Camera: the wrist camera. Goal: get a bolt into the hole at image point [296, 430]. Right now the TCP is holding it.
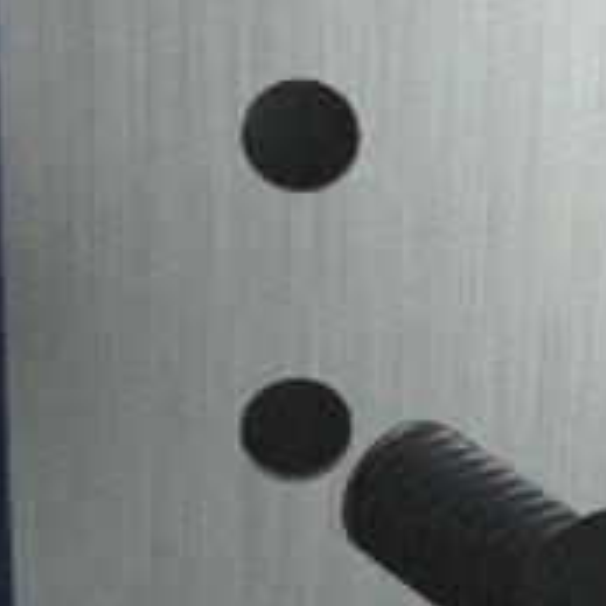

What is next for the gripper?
Tilt the bolt's rear end 25.4° left and 16.0° towards the camera, pivoting on its leading end. Move the bolt 6 mm left and 13 mm away from the camera. Then push it straight in.
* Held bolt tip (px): (401, 486)
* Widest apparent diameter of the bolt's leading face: 148 px
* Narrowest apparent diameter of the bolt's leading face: 102 px
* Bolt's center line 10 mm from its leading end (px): (497, 553)
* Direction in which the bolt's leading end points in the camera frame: [-0.69, -0.38, 0.62]
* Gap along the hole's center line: 51 mm
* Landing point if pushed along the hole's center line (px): (326, 275)
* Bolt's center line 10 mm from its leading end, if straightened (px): (423, 547)
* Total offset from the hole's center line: 15 mm
